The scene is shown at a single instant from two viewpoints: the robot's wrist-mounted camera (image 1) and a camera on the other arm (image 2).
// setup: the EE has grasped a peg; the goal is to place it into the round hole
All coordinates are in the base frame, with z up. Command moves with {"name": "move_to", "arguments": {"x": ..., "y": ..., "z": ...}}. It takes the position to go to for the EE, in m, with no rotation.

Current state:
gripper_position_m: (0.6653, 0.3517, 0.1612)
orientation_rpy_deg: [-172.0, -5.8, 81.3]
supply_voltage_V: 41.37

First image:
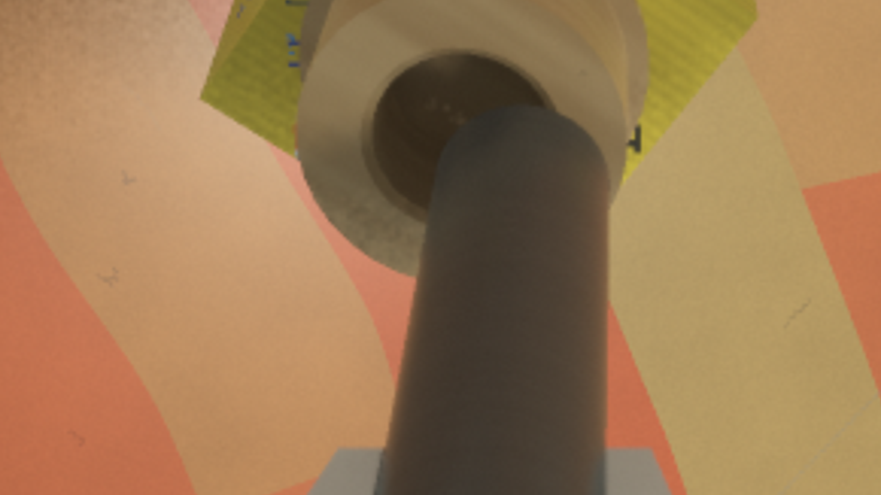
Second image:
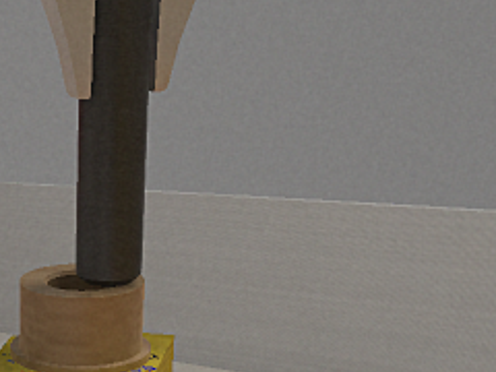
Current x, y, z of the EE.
(0.6653, 0.3517, 0.1612)
